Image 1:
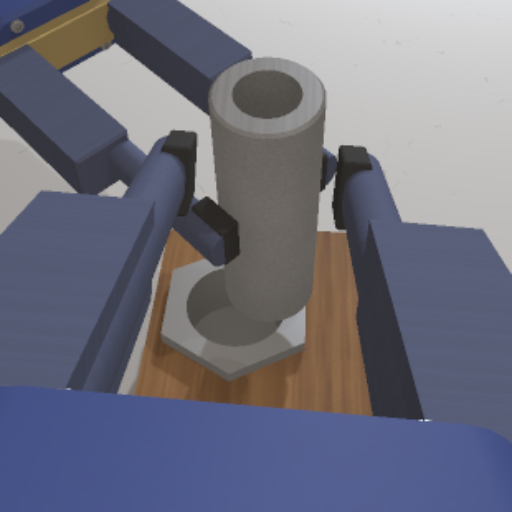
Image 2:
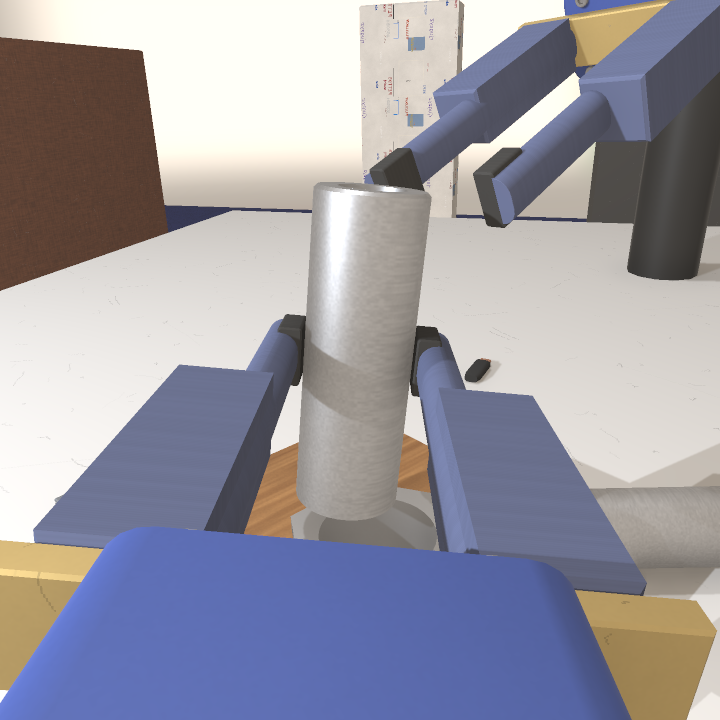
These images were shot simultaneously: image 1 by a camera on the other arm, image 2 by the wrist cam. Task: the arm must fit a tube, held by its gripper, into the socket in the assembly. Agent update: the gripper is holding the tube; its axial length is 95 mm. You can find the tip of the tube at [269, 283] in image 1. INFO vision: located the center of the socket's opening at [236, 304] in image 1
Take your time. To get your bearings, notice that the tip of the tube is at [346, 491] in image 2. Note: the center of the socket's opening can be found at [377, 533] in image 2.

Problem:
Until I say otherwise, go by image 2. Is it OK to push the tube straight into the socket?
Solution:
Not yet. Swing the tube's tail end 6 degrees left and 3 degrees toward the camera, pivoting on its lower end. Shift the tube 0.97 cm right and 0.75 cm toward the camera. Then guide it straight in.
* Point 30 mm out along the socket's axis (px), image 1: [236, 251]
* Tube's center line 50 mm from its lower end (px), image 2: [359, 343]
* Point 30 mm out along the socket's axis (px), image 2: [376, 451]
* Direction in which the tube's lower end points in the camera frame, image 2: [-0.08, 0.94, 0.33]
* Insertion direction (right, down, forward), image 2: [0.02, 0.92, 0.39]
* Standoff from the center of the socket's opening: 1.07 cm
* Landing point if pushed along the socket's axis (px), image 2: [347, 518]
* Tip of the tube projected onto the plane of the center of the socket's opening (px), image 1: [268, 301]

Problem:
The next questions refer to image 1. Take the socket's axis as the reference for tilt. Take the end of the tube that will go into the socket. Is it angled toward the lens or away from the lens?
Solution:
Away from the lens

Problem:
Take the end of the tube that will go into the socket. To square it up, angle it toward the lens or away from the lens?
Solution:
Toward the lens
